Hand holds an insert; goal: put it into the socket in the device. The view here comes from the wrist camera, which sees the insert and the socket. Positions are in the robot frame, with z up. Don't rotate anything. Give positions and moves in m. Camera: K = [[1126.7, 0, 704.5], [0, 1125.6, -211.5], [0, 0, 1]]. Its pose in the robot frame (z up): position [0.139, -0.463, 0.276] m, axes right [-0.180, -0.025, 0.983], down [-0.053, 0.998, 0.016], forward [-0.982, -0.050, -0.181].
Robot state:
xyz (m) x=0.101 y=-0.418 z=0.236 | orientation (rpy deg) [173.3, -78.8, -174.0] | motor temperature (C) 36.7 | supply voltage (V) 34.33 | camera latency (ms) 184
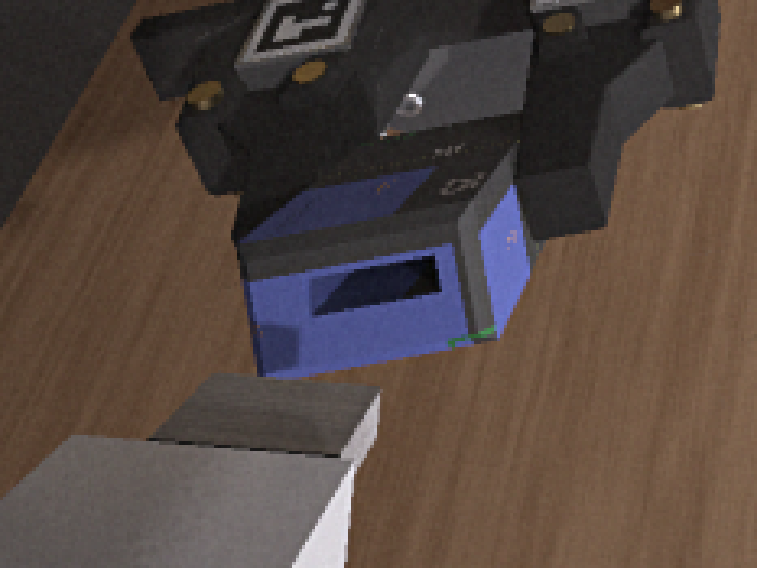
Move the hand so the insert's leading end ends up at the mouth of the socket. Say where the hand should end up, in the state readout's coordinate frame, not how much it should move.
x=0.077 y=-0.417 z=0.230
